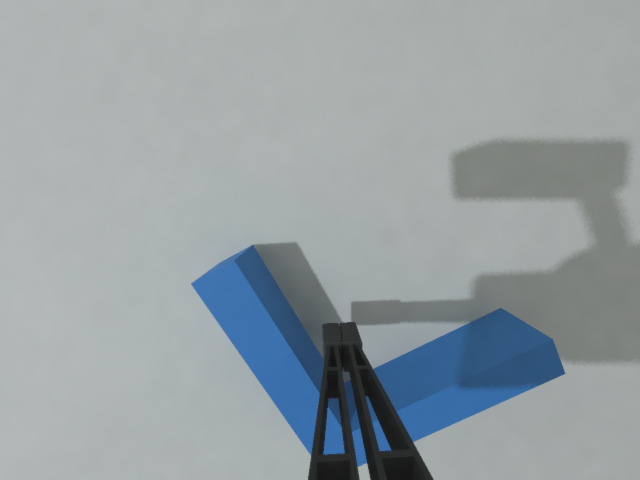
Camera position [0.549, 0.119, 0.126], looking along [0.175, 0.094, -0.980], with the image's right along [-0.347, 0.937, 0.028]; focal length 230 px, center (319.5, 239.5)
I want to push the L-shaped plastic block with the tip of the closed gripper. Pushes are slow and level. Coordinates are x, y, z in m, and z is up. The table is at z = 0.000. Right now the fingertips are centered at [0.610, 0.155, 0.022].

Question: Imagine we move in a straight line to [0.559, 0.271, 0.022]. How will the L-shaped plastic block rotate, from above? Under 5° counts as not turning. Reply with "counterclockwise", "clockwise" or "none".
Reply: none
